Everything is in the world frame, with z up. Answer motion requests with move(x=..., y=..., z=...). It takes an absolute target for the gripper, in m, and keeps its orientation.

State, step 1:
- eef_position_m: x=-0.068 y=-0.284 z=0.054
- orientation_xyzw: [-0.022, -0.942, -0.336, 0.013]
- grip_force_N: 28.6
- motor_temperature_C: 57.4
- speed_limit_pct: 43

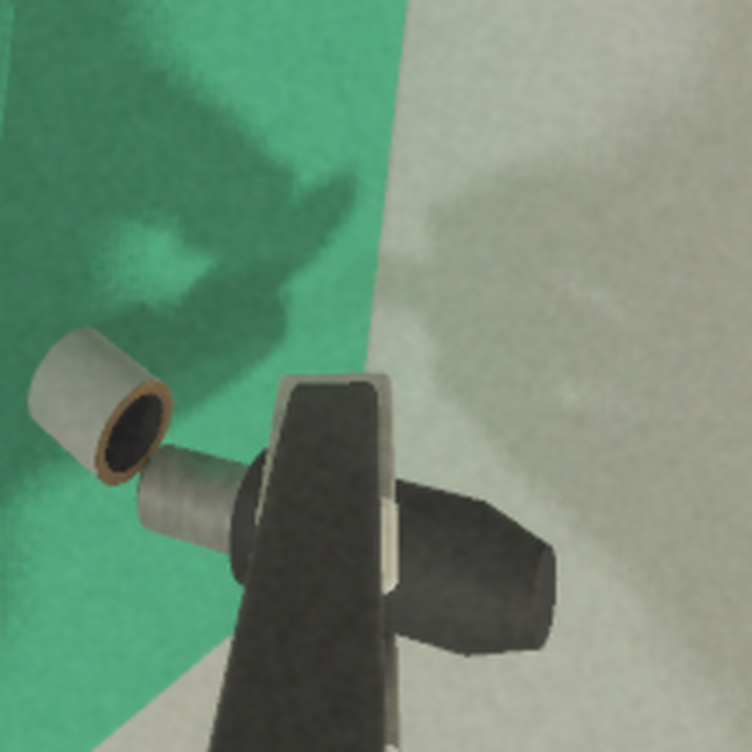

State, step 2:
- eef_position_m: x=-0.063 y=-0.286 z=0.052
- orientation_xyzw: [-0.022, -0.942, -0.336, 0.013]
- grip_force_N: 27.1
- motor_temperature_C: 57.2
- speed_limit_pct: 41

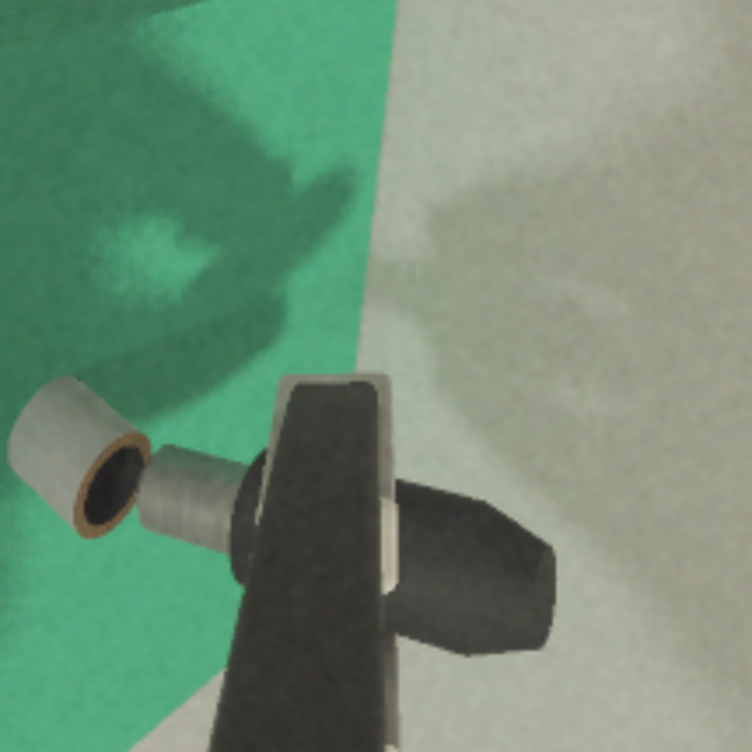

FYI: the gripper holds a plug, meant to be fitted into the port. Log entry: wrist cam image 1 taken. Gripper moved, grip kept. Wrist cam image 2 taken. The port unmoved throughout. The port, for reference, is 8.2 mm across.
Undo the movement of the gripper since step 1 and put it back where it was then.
move(x=-0.068, y=-0.284, z=0.054)
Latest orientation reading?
[-0.022, -0.942, -0.336, 0.013]
